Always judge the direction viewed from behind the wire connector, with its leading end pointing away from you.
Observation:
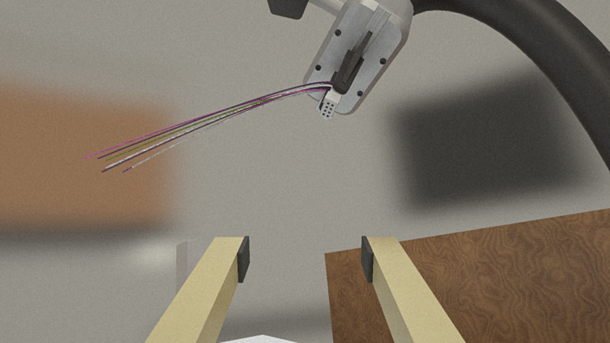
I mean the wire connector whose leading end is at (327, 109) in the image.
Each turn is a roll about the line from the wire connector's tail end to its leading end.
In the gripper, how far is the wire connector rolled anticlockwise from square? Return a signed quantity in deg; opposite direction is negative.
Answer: -9
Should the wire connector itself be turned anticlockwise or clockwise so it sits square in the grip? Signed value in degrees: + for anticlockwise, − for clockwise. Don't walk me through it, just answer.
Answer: +9
